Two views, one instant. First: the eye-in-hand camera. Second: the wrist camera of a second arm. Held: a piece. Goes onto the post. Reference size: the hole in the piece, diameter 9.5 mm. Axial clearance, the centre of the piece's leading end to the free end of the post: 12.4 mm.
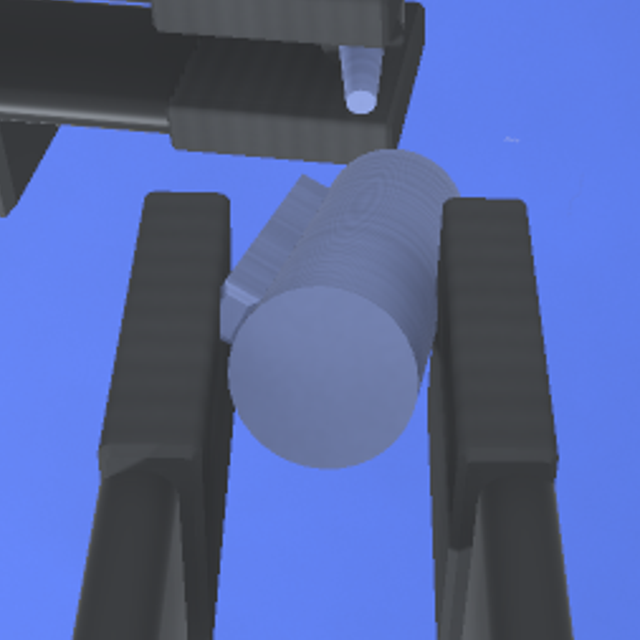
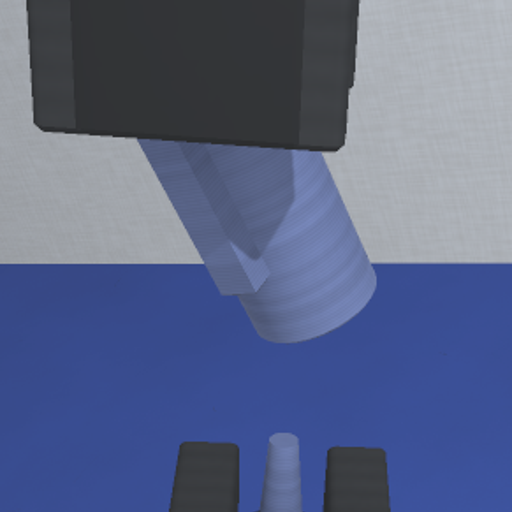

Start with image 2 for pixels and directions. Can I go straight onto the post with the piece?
No. Tilt the piece's rear end 25° right and 9° away from the camera, pivoting on its leading end. Move the piece 2.3 mm left and 2.7 mm toward the camera. Then push it straight on.
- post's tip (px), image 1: (361,102)
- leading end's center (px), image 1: (394,216)
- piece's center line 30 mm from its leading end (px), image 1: (333,354)
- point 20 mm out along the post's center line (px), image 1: (360,261)
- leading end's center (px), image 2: (316,303)
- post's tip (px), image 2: (283,439)
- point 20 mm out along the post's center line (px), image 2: (292,230)
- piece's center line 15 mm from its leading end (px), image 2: (244,157)
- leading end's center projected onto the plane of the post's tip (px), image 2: (310,425)
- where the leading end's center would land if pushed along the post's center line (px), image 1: (392,122)
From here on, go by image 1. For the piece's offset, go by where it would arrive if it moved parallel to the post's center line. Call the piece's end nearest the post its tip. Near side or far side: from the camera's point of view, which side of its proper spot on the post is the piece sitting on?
Far side
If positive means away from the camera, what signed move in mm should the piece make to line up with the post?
-2.3 mm
